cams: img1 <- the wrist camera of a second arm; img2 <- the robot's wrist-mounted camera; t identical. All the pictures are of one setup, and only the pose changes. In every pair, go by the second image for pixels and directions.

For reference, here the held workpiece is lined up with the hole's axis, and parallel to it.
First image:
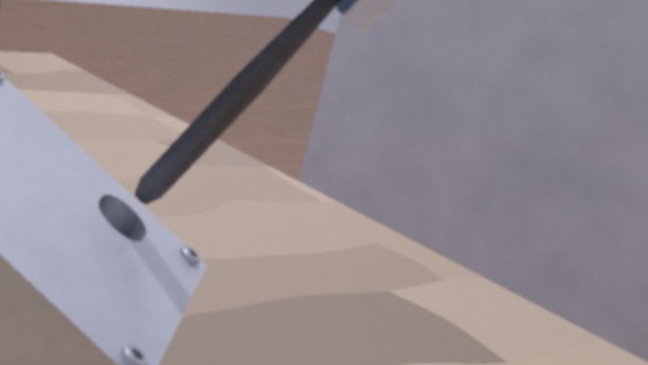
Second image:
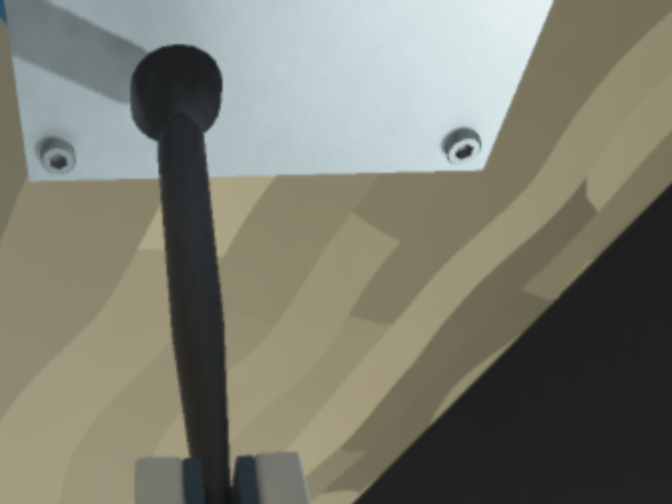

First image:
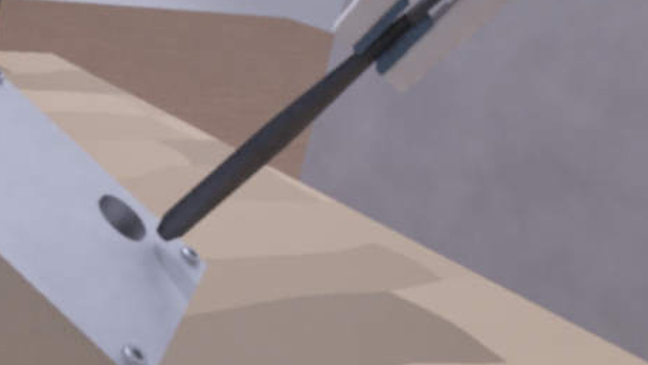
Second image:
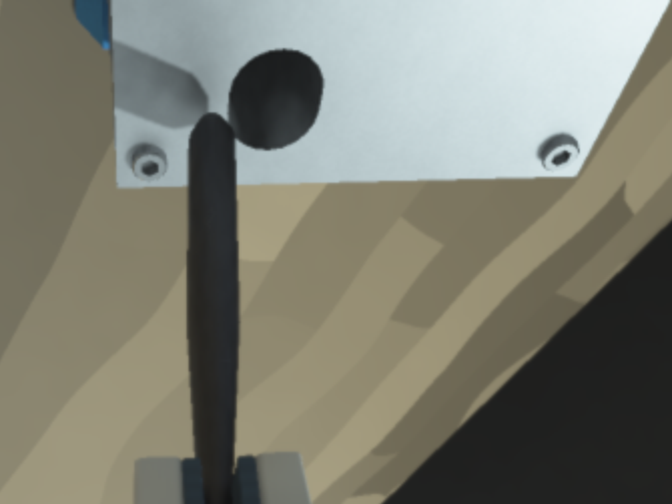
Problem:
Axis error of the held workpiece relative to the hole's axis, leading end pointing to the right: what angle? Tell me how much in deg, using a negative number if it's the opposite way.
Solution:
4
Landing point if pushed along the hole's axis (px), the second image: [209, 114]
